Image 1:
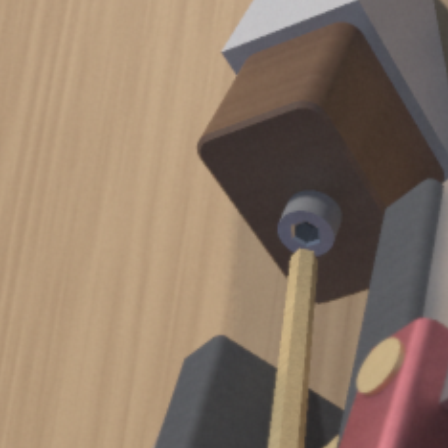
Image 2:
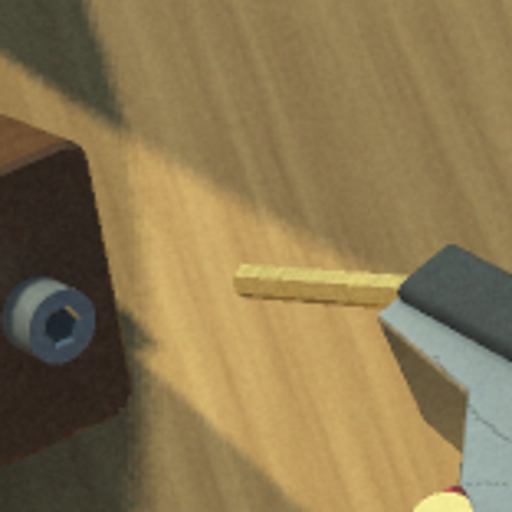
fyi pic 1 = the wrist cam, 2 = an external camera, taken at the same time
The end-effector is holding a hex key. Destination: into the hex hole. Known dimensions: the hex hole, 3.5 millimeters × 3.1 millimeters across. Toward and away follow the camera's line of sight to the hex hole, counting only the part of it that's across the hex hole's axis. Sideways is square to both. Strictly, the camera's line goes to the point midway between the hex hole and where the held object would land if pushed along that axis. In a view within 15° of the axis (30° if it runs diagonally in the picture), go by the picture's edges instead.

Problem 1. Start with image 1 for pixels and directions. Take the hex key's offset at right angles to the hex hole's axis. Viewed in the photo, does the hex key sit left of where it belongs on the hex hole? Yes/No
No
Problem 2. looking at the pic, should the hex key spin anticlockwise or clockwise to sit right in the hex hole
clockwise
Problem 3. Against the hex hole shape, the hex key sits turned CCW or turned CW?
CCW
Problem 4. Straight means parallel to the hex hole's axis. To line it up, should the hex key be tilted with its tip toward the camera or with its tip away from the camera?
Tilt it 16° with its tip toward the camera.
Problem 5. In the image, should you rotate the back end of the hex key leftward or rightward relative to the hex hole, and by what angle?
Leftward, 7°
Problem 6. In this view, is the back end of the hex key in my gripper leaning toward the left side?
No
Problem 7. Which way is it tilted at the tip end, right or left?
left
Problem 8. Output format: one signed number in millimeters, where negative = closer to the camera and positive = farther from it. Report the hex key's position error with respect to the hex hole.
-10.9
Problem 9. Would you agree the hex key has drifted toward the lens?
Yes
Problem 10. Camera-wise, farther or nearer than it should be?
Nearer
